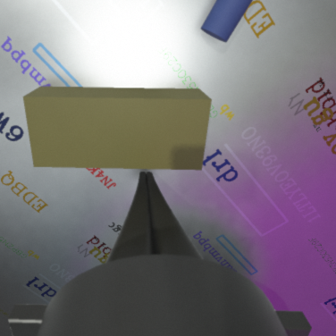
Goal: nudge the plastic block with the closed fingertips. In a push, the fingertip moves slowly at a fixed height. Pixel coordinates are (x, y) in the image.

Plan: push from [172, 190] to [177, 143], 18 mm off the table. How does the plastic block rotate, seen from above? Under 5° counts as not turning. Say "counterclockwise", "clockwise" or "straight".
counterclockwise
